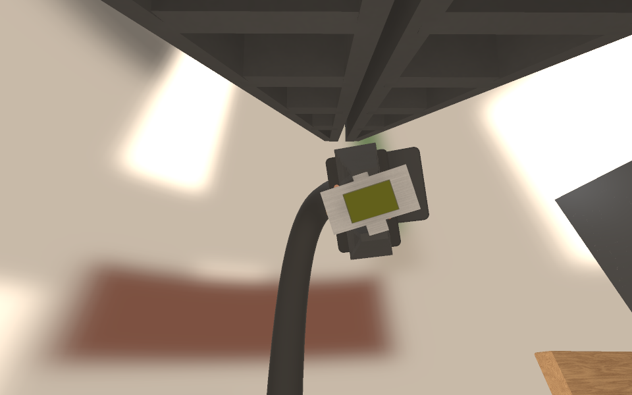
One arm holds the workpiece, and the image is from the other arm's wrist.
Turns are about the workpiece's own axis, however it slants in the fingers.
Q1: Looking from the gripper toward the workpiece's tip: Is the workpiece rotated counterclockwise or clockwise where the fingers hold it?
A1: clockwise

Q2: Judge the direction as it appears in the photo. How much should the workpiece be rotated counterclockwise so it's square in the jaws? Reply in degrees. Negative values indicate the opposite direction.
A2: -9

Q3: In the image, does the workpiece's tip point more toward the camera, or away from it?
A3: toward

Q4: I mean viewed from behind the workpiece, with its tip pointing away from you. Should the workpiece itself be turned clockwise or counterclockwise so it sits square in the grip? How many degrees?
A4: counterclockwise, 9 degrees

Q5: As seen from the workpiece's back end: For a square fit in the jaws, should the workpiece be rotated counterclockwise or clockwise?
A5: counterclockwise
